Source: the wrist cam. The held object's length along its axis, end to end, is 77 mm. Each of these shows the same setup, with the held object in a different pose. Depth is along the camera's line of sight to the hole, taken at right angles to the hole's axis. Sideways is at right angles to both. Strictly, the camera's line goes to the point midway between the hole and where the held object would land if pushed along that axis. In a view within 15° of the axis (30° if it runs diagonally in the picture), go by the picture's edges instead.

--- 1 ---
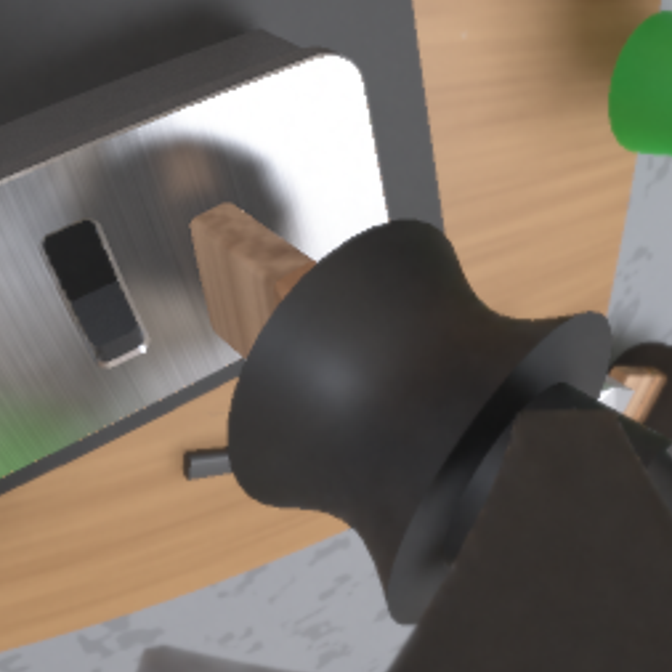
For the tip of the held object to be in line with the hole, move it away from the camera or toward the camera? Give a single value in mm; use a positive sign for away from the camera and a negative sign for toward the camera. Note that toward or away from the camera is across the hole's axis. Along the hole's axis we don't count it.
-4.7

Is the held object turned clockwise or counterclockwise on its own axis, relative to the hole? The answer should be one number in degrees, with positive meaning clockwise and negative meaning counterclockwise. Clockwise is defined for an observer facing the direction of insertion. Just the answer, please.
5

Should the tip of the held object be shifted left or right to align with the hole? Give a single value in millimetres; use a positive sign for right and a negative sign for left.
-15.5
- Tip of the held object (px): (219, 268)

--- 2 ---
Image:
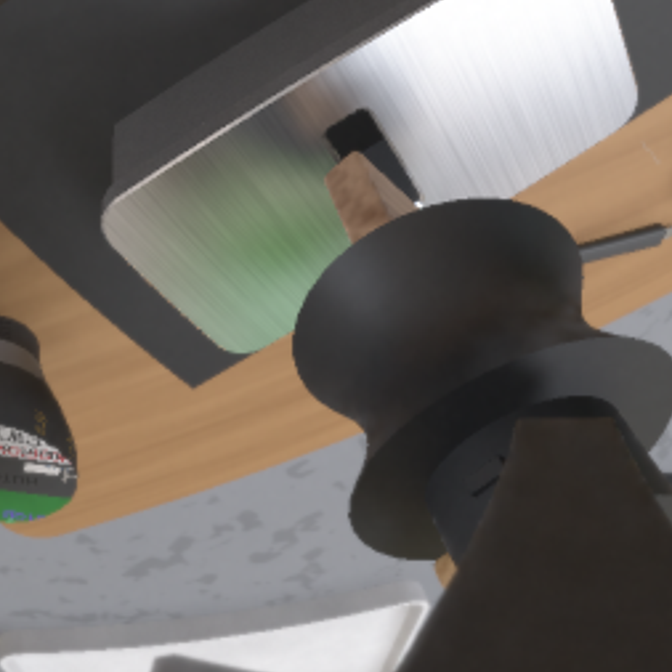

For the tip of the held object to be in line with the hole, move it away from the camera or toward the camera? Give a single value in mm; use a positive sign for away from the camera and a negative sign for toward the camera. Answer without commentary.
-1.2

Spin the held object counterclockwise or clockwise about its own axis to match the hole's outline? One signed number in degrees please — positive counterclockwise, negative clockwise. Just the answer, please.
-11

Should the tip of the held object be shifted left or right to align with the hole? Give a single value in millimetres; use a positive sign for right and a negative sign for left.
1.5
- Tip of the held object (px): (379, 199)

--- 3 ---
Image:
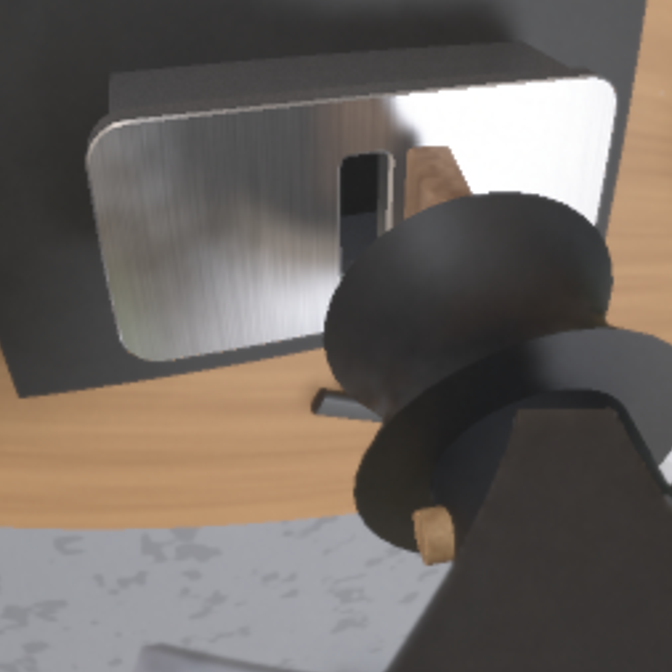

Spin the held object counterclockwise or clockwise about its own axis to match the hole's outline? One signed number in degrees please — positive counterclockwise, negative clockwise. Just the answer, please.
-2

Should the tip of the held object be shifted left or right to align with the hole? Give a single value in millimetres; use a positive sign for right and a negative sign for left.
-8.3
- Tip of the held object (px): (424, 200)

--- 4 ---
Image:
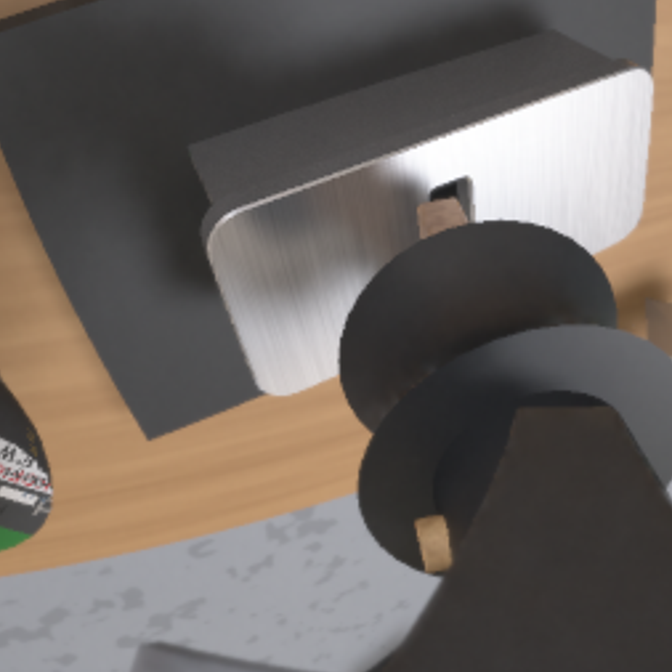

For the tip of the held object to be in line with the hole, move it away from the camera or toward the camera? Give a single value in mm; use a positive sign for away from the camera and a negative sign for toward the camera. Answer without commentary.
4.3

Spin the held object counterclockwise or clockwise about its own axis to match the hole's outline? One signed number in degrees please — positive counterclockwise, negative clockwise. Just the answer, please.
3

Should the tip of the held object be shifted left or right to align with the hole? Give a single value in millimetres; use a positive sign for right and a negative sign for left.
3.4
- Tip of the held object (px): (442, 254)

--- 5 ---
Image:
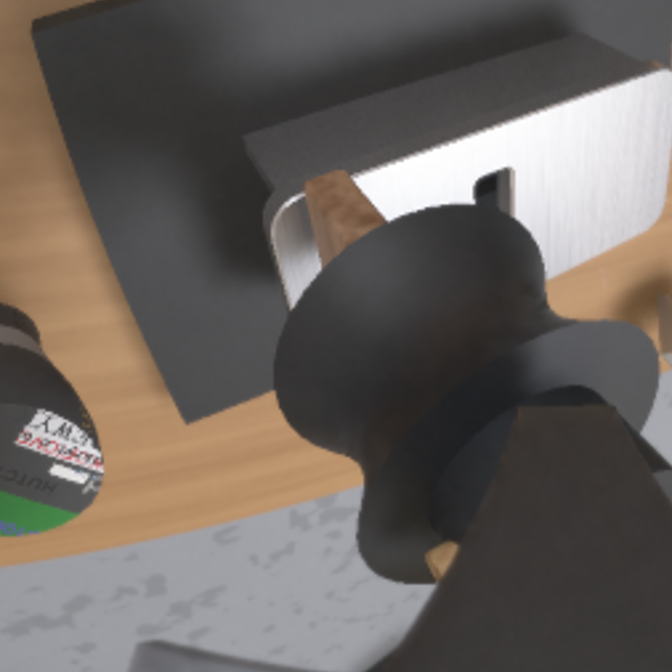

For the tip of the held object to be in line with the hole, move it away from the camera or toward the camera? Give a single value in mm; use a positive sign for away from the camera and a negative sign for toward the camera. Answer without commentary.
27.3

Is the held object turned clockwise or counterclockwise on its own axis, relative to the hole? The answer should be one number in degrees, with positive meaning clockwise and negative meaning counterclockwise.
-1

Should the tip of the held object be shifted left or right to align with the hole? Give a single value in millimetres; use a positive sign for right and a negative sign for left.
18.8
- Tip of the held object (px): (333, 229)

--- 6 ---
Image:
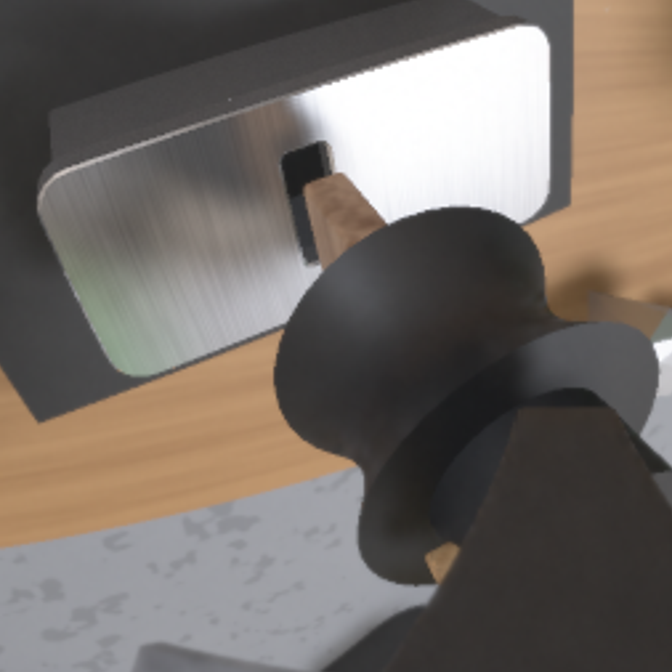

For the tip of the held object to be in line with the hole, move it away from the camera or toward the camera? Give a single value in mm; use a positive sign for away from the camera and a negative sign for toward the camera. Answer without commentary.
0.0

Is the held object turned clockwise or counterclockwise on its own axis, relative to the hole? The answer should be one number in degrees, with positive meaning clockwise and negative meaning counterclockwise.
0

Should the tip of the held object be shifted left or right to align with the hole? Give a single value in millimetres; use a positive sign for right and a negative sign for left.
0.0
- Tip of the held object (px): (333, 231)

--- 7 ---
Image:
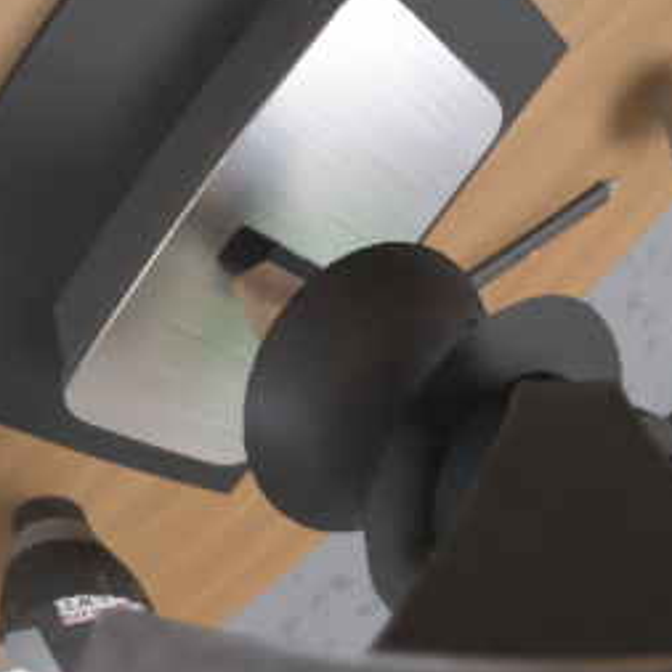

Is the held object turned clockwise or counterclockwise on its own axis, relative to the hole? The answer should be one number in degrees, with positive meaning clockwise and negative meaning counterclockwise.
37

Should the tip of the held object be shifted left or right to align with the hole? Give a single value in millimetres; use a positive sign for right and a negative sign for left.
5.5
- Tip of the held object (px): (270, 324)

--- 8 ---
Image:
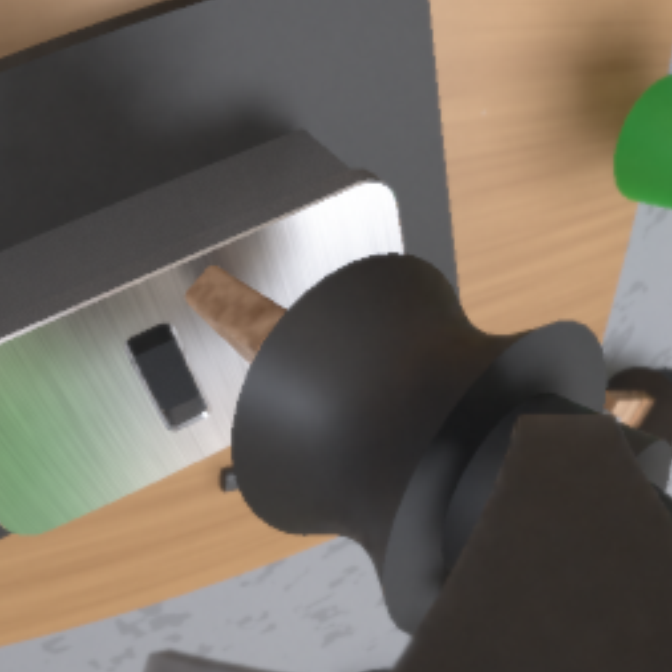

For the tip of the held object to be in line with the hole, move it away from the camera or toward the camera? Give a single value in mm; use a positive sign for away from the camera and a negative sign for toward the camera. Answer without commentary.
10.7

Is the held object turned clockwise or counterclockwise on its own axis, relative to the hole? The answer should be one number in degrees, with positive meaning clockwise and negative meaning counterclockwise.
-18

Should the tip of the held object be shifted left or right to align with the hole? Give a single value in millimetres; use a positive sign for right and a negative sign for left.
-12.5
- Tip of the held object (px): (233, 318)
